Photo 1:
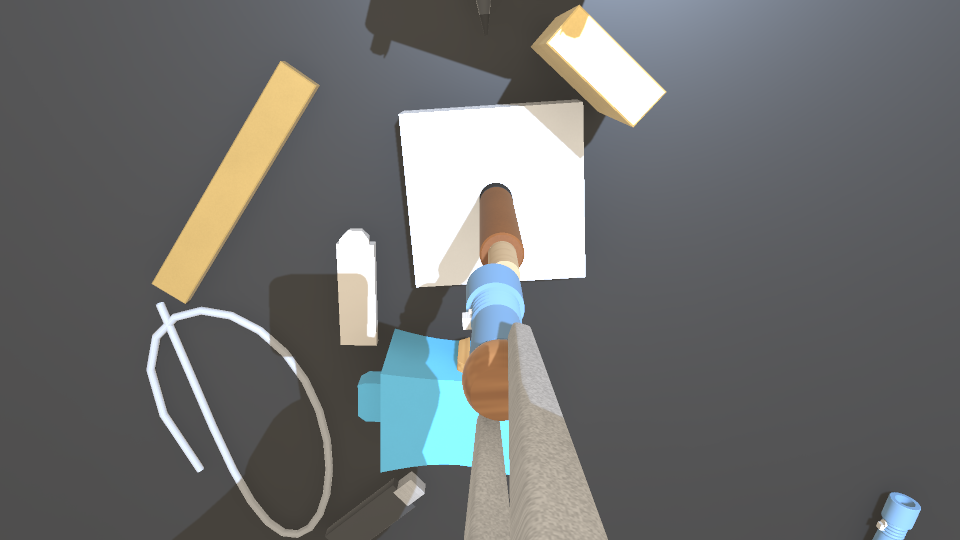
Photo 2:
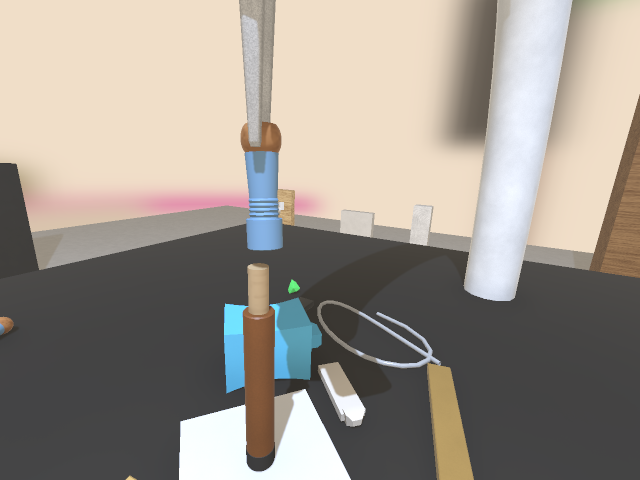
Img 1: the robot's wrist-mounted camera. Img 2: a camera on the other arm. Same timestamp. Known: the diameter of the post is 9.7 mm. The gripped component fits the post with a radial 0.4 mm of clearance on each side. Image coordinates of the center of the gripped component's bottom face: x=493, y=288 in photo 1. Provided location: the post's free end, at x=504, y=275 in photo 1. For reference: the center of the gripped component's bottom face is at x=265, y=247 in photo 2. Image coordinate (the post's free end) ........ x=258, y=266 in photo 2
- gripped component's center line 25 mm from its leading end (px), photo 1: x=496, y=330
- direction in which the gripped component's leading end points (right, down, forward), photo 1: [-0.02, -0.41, 0.91]
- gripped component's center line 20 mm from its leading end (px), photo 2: x=263, y=203
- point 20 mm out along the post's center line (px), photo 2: x=257, y=224
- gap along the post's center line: 8.7 mm
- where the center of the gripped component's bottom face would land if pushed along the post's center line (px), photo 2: x=265, y=265
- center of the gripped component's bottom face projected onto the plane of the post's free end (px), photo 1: x=492, y=278

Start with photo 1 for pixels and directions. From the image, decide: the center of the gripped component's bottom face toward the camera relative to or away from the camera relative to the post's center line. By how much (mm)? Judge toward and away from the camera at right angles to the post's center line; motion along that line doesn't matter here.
0.6 mm away

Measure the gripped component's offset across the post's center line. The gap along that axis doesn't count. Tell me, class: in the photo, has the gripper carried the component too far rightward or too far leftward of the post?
It has carried it too far leftward.

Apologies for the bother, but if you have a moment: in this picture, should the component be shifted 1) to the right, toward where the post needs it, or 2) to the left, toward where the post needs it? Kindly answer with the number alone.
1

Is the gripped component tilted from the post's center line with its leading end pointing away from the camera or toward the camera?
toward

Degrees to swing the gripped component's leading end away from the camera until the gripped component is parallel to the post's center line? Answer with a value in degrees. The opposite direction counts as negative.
6

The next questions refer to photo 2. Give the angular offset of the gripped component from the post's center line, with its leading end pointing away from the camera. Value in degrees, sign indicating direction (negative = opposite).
-6

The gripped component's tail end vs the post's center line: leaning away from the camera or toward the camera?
away

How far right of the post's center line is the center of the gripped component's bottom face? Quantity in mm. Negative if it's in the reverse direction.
3.3
